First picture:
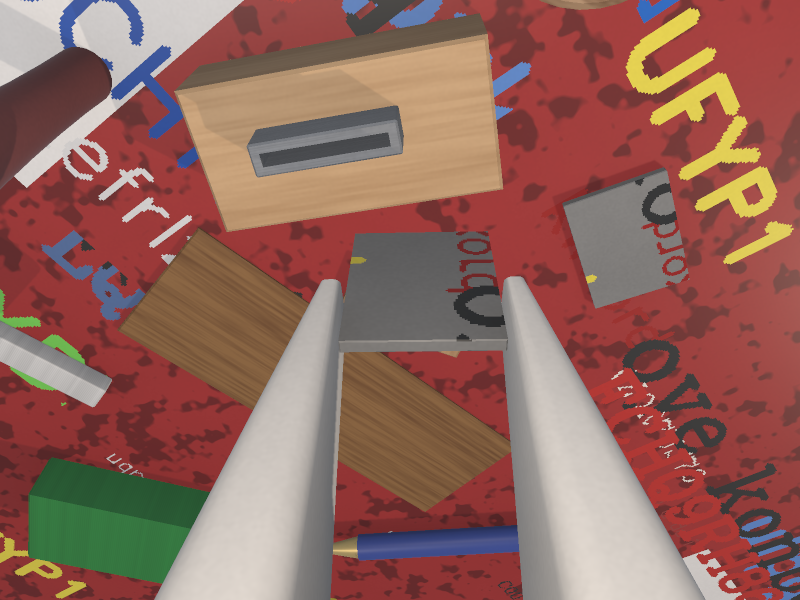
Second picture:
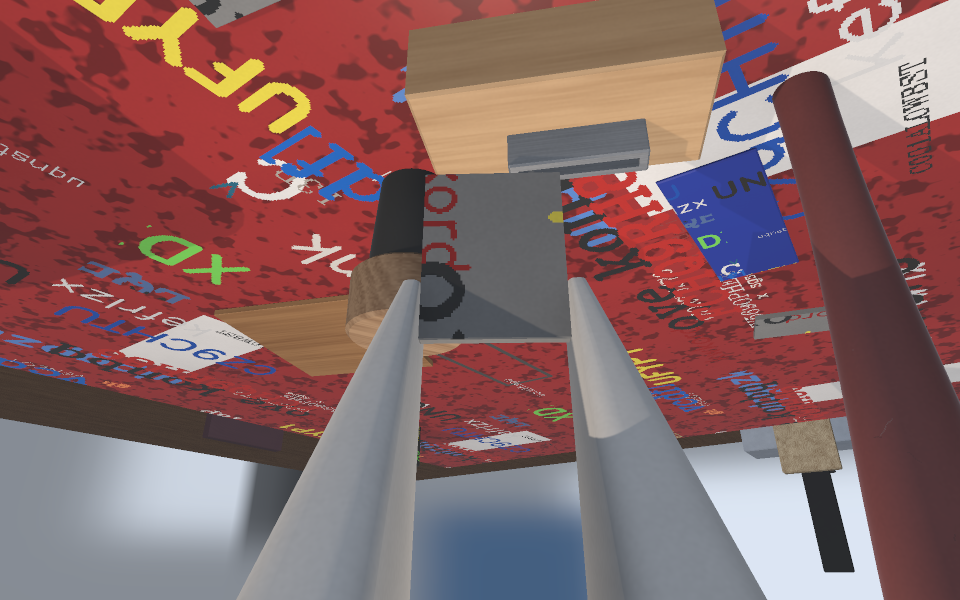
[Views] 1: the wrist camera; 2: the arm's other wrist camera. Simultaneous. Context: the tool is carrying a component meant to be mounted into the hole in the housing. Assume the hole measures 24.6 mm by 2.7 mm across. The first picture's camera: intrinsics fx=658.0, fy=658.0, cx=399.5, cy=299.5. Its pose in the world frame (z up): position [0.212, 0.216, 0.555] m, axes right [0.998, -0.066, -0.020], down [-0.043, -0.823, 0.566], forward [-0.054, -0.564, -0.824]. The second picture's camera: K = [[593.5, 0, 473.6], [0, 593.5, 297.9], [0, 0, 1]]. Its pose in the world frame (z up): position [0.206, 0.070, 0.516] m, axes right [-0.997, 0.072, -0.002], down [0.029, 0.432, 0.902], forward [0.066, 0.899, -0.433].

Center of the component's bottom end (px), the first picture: [421, 236]
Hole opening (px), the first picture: [324, 150]
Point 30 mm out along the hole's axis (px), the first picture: [301, 226]
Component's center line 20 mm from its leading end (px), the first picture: [422, 298]
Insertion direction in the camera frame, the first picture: [0.02, -0.57, 0.82]
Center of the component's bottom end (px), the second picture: [492, 176]
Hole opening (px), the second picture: [578, 169]
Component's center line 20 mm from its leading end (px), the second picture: [493, 273]
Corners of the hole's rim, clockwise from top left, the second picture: [518, 171], [639, 157], [639, 166], [519, 179]
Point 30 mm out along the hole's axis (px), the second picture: [590, 299]
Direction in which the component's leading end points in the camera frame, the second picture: [0.00, -0.90, 0.43]
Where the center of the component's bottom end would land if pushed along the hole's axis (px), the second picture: [491, 129]
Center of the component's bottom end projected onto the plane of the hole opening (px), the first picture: [421, 209]
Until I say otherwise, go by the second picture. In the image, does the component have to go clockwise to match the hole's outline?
No.
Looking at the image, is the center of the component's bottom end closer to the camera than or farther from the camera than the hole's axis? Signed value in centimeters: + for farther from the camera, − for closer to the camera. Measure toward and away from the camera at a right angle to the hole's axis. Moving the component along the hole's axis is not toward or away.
-1.42
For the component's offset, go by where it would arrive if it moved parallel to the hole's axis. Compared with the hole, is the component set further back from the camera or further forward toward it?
Further forward
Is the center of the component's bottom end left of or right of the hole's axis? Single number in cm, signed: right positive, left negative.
-1.65
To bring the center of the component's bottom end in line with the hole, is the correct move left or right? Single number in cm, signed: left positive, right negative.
-1.65
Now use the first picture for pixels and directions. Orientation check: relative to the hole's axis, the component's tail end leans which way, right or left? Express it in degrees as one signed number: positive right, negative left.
0
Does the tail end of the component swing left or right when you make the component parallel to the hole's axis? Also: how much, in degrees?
0°
